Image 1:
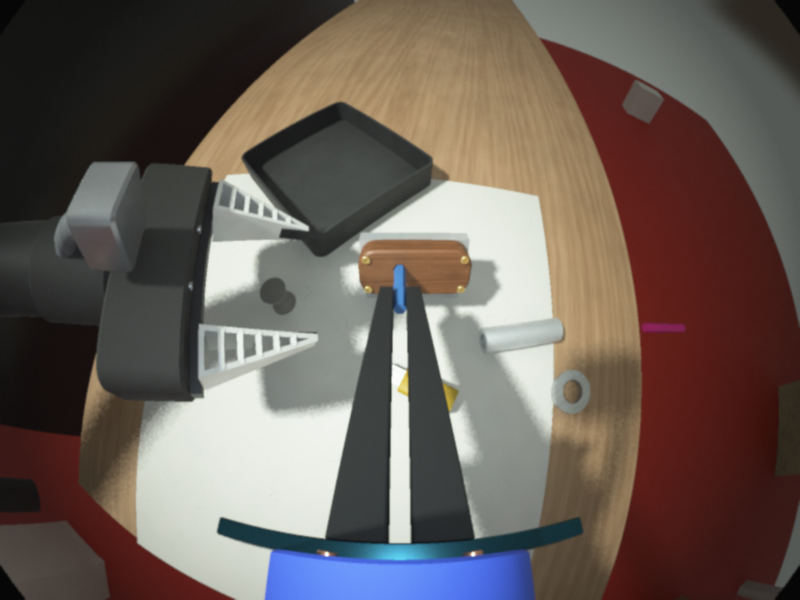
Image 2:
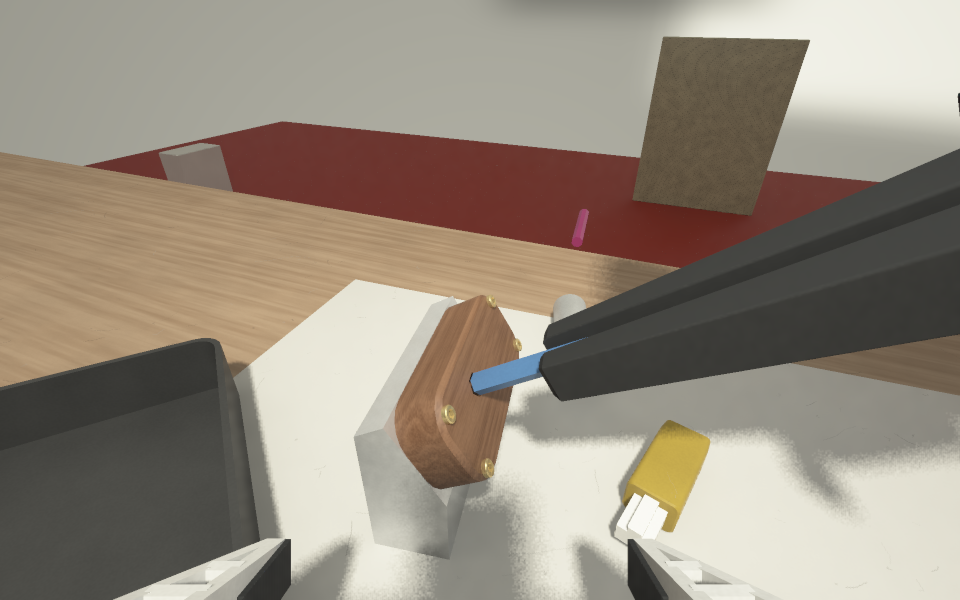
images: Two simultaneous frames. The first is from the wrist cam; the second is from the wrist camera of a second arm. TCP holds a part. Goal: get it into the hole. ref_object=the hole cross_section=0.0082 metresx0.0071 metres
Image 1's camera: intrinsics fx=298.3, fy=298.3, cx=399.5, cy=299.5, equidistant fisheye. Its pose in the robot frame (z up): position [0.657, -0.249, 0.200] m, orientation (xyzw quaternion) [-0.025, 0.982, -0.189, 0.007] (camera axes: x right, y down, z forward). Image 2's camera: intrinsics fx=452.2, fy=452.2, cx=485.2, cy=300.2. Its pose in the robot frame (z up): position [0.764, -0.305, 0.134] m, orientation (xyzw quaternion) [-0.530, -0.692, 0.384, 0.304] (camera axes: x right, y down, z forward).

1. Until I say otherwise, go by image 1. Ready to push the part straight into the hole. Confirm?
Yes. It's lined up and straight, so slide it straight in.
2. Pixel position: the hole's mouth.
(399, 269)
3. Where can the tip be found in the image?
(400, 269)
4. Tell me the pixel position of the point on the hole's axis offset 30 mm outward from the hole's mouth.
(399, 299)
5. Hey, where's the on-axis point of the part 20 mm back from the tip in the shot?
(400, 288)
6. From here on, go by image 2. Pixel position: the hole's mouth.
(476, 384)
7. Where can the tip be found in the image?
(476, 384)
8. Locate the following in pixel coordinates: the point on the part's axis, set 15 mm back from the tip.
(519, 371)
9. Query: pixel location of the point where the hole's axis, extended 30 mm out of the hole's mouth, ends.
(565, 357)
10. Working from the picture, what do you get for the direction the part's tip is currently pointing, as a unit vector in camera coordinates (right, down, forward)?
[-0.85, 0.33, 0.41]
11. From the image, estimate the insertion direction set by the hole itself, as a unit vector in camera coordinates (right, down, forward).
[-0.85, 0.33, 0.40]
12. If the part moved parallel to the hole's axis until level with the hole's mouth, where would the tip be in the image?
(476, 384)
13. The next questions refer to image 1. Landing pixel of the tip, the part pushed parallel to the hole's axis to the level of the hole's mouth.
(400, 269)
